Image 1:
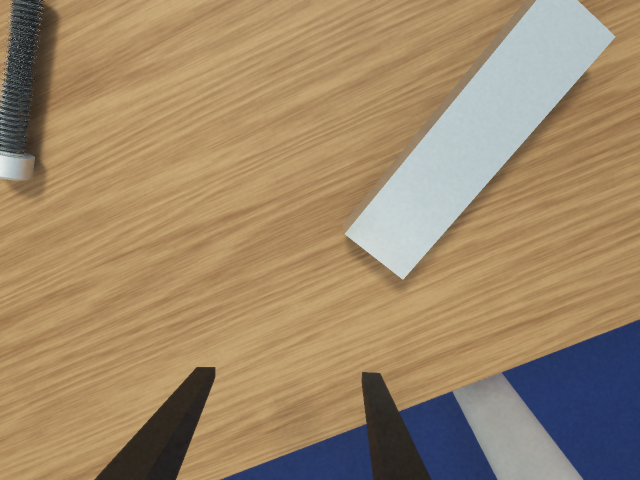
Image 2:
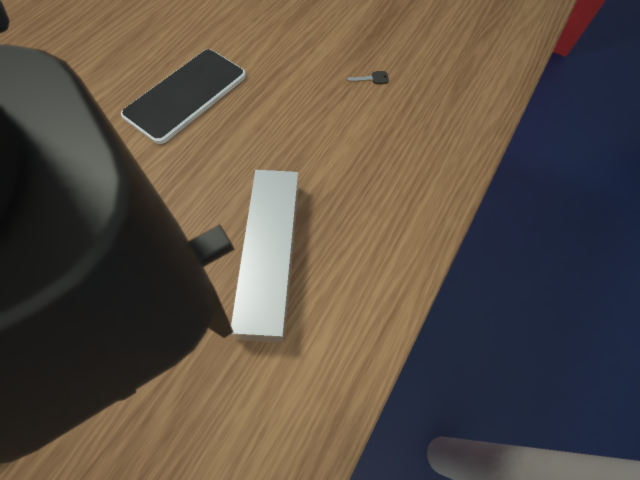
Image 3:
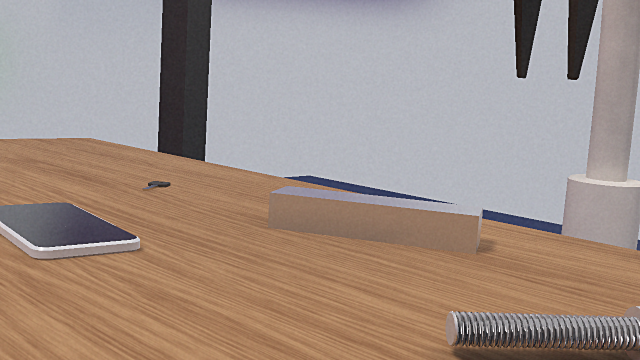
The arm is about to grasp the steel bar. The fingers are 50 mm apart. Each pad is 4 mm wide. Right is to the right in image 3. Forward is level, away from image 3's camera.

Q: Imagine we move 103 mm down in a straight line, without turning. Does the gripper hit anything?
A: No.
